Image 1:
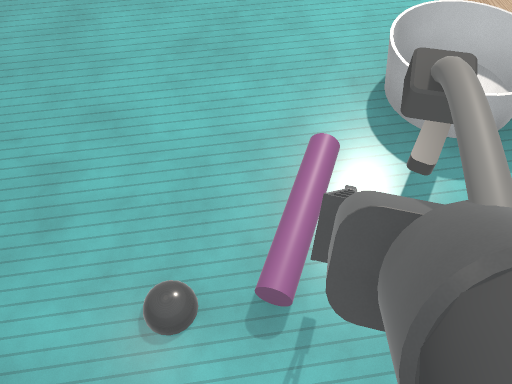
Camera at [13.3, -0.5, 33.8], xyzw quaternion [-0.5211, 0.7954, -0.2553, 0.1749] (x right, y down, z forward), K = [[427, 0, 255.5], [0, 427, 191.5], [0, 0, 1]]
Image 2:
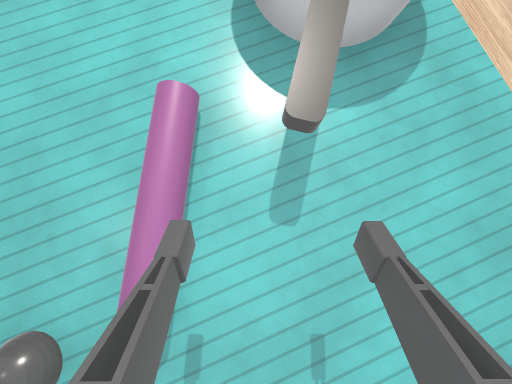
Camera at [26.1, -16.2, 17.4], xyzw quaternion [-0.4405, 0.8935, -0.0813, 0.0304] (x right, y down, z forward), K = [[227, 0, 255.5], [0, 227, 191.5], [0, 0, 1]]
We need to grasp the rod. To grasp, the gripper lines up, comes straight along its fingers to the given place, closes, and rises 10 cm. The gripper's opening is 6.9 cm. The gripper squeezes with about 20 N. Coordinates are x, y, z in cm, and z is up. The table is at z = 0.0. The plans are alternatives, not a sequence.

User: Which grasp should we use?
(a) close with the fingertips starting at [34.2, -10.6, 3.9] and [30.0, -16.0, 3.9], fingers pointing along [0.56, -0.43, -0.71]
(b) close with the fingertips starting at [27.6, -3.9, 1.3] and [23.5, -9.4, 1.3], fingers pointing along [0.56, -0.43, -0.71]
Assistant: (b)

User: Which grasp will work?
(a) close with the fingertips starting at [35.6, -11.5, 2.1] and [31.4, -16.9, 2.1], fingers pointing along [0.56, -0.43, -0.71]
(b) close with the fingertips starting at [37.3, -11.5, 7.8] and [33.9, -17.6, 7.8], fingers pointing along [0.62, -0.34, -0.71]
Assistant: (a)

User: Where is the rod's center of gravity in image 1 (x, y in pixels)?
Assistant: [302, 211]

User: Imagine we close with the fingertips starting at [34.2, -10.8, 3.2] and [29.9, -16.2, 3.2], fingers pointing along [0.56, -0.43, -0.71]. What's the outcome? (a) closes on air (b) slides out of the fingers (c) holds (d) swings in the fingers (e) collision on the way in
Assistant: b

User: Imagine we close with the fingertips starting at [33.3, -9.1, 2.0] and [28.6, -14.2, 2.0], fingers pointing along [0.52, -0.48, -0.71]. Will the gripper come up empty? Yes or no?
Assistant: No

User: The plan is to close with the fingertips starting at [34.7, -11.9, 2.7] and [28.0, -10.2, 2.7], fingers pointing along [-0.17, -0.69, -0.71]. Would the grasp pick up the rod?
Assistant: No

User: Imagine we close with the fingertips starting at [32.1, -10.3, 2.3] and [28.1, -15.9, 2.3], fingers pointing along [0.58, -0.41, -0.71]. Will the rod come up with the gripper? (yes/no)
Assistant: yes

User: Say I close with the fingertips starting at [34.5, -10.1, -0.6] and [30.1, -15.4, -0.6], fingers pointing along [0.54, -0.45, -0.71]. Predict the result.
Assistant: A finger hits the table on the way in.

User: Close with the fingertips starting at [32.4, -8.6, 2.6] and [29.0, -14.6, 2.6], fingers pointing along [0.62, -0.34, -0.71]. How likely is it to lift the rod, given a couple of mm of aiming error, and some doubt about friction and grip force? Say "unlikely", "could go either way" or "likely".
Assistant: could go either way
